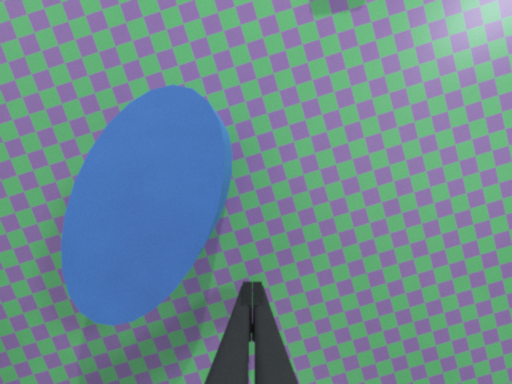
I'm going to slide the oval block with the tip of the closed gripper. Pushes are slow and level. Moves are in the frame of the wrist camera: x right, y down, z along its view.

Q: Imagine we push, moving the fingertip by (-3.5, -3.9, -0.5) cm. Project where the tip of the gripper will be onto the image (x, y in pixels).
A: (184, 225)

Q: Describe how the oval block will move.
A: It slides along with almost no turn.
